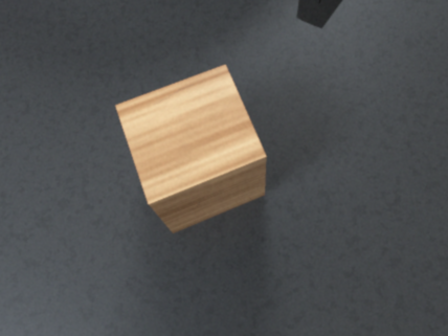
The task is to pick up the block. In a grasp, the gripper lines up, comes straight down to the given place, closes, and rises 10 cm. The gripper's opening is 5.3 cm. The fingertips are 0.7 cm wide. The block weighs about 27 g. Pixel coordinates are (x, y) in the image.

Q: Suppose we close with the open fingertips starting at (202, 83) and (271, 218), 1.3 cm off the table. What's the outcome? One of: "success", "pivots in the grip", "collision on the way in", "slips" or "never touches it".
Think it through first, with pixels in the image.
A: Way in: clear.
The fingers overlap it by 3.2 cm from their tips.
Width at the pads: 3.0 cm
Once gripped, the pads press on it head-on.
Weight: about 27 g
Center of mass: (197, 154), 1.4 cm horizontally from the middle of where it's gripped
The pads can hold that.
Answer: success
